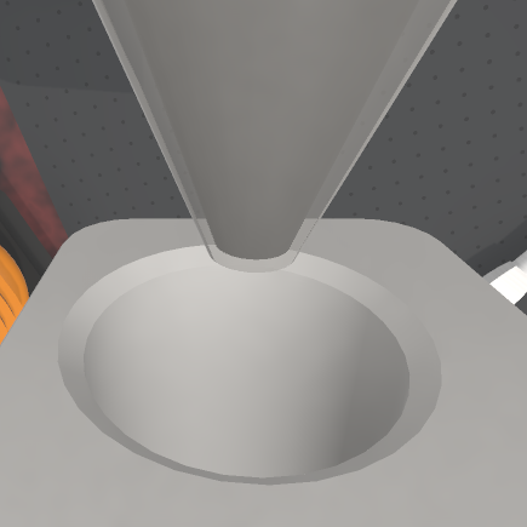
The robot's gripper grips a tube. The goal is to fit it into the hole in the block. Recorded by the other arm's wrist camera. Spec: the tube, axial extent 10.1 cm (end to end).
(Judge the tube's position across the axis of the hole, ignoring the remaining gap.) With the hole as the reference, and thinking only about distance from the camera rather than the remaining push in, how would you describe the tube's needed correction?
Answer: Further from the camera

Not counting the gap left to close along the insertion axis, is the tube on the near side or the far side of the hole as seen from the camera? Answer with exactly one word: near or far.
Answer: near

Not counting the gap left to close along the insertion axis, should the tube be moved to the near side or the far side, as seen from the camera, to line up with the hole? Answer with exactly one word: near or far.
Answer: far
